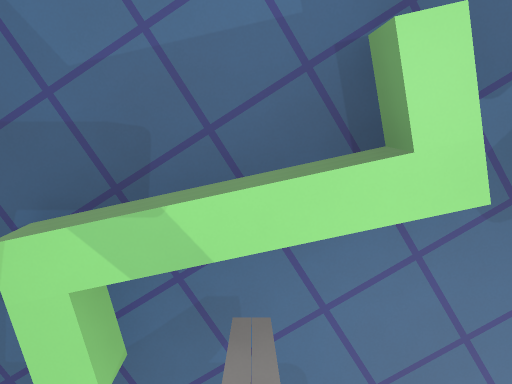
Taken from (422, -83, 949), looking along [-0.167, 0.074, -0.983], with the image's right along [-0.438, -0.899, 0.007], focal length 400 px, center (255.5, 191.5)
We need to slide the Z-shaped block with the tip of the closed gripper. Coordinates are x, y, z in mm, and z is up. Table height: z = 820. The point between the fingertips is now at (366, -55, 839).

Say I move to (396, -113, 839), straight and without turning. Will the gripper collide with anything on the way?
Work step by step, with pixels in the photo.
Path of the gripper's tip: (251, 328) to (390, 153)
Height above the table: 19 mm to 19 mm
After 28 mm, a finger hits the Z-shaped block at (291, 243).
Answer: Yes.
